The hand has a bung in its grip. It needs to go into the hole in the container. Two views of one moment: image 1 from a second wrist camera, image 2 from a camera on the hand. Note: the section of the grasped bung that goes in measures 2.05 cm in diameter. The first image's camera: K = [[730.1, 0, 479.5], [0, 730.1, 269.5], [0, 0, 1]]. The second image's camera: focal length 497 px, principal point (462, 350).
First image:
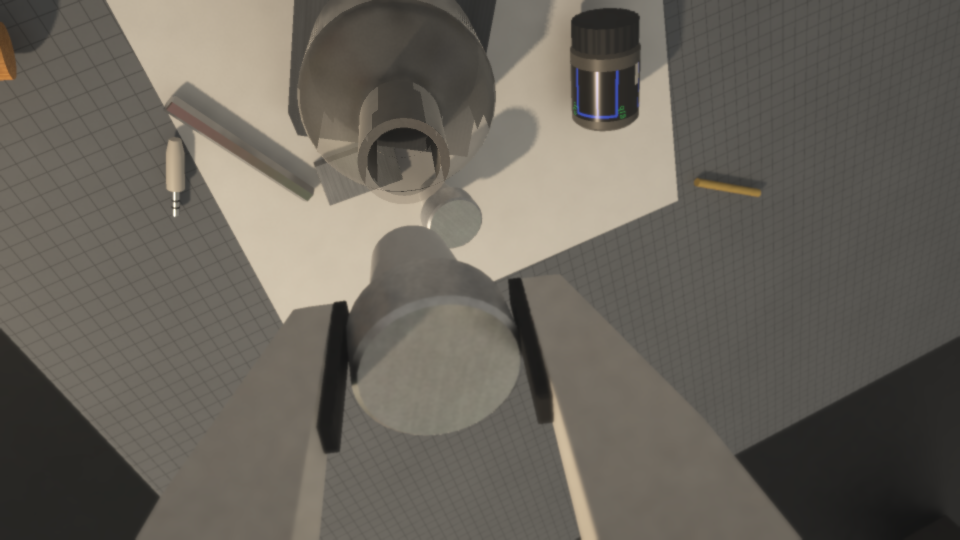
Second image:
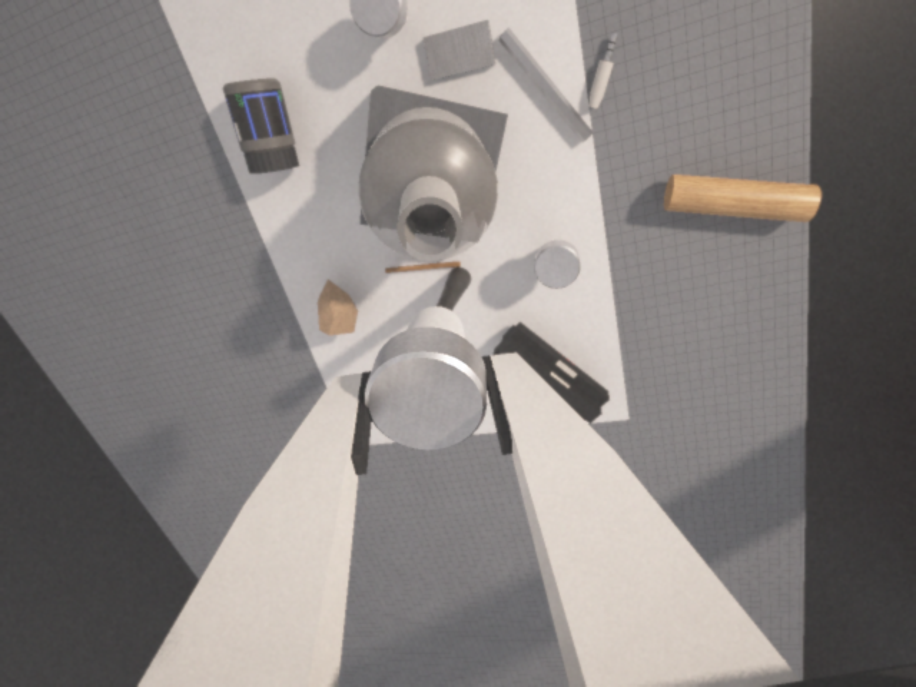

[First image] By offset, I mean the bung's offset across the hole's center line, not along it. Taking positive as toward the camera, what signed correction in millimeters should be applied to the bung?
-8 mm
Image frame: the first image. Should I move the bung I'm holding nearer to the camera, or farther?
I should move it farther.
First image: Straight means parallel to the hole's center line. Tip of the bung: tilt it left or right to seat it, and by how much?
Right by 5°
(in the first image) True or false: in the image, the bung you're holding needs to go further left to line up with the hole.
False
